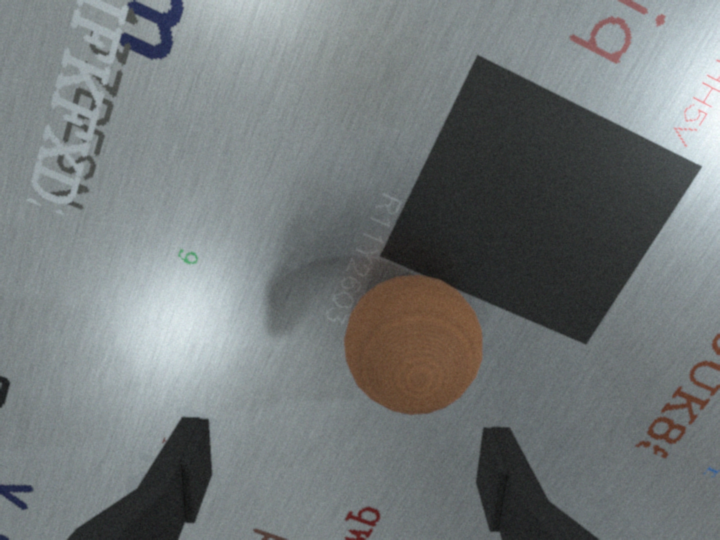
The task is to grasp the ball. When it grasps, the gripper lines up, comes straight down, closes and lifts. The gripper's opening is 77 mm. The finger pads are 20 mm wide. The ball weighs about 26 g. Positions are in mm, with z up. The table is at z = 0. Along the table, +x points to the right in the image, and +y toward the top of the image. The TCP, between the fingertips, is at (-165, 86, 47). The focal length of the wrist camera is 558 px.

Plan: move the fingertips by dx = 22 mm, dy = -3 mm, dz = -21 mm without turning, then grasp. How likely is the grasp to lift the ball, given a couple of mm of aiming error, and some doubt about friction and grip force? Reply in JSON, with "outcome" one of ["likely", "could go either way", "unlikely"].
{"outcome": "unlikely"}

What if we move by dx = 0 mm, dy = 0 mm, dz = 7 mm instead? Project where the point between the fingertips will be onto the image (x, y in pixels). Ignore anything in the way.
(346, 467)

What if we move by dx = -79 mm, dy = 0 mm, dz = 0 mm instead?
(69, 450)

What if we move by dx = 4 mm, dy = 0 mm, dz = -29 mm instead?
(360, 395)

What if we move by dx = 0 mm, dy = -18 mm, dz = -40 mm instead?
(348, 420)

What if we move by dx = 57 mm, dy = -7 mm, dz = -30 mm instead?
(512, 411)

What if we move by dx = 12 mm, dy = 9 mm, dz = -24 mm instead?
(383, 381)
